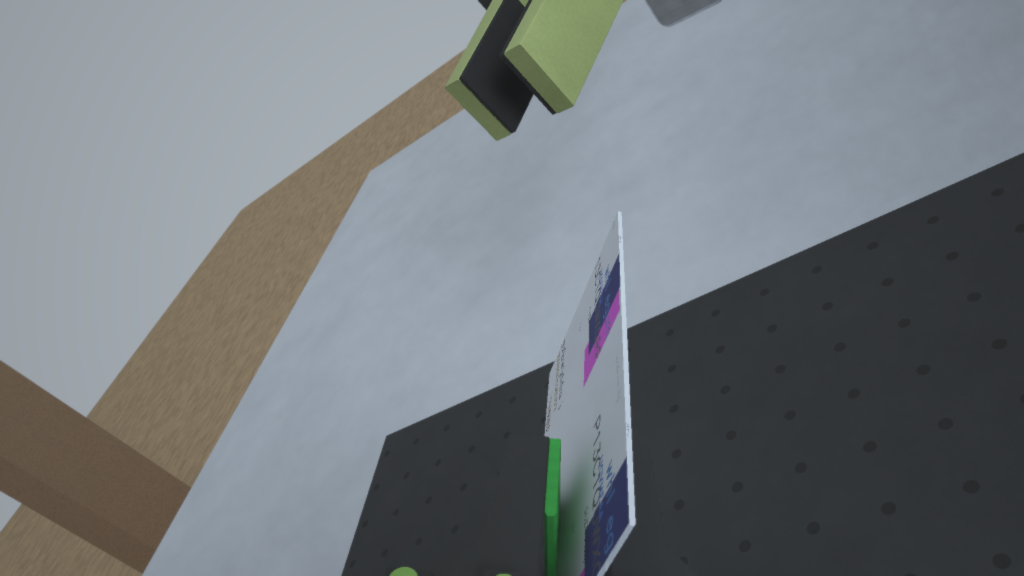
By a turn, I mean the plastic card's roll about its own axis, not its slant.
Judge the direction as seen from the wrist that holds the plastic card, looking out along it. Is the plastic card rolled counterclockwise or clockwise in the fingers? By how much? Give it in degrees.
Clockwise, 17 deg
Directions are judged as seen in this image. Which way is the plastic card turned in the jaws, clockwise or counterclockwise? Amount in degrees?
Clockwise, 17 deg
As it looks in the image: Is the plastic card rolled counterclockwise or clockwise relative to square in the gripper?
Clockwise
